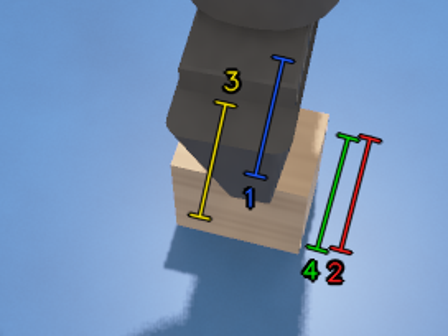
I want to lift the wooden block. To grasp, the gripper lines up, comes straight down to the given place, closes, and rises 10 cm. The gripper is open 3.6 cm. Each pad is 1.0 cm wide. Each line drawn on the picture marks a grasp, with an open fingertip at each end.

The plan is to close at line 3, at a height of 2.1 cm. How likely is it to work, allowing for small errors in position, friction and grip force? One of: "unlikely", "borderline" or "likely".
likely
